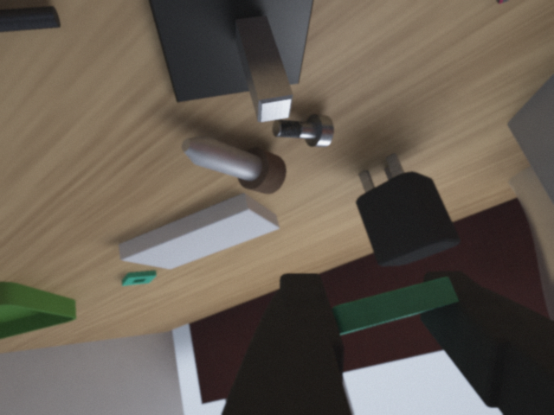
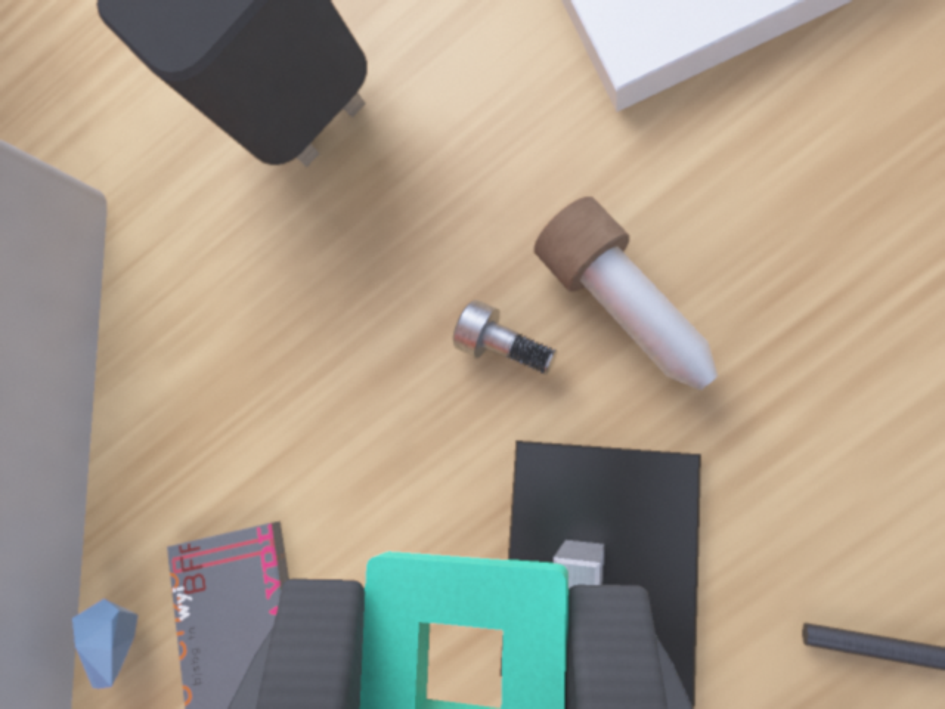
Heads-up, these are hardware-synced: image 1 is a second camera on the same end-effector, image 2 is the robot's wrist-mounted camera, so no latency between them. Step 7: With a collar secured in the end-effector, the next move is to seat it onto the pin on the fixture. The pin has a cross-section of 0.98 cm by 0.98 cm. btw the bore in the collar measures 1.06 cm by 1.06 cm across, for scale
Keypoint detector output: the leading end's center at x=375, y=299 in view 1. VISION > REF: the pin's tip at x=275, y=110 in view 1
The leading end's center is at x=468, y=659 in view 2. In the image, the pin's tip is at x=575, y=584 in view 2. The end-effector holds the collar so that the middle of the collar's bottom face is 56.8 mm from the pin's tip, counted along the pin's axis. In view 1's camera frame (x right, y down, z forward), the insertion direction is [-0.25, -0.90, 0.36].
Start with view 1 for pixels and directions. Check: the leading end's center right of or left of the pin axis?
right
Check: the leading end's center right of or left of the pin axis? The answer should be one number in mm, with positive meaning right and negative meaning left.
9
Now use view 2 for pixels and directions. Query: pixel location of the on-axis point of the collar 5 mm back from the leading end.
x=458, y=671
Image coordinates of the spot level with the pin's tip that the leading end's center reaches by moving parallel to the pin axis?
x=529, y=579
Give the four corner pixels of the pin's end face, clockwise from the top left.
x=557, y=562, x=595, y=567, x=593, y=607, x=554, y=602
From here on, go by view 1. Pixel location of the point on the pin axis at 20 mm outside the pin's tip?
x=294, y=171
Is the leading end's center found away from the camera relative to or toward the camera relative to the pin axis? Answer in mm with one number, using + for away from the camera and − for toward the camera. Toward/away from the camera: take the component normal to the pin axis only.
3
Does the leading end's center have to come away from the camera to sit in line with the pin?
no
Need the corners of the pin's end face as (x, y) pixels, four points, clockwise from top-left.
x=262, y=104, x=290, y=99, x=287, y=117, x=261, y=121
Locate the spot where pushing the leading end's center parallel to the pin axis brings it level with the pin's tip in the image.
x=308, y=105
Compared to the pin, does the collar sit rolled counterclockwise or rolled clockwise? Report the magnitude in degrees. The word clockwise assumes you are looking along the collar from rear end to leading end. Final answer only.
counterclockwise, 2°
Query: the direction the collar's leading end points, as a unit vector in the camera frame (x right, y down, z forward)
[-0.25, -0.90, 0.36]
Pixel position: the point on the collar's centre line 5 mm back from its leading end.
x=383, y=321
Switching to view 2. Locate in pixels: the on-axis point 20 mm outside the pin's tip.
x=567, y=605
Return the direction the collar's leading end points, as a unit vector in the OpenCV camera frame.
[0.23, 0.16, 0.96]
